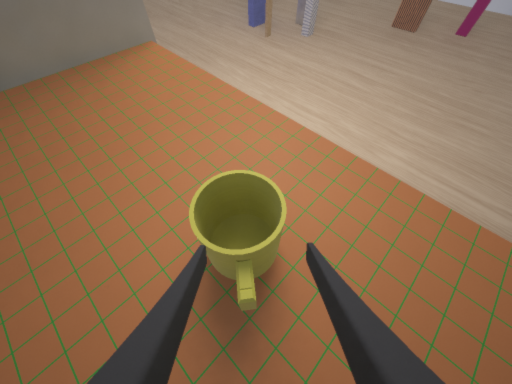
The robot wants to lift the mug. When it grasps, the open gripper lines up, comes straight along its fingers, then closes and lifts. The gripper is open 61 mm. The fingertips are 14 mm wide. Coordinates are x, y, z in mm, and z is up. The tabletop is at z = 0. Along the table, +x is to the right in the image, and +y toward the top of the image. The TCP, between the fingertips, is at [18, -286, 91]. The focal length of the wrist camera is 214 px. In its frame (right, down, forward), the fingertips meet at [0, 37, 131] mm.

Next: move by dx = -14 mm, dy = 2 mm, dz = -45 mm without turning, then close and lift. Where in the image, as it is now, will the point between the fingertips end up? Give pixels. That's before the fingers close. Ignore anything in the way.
[239, 268]

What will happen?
It's held firmly, and lifts cleanly.
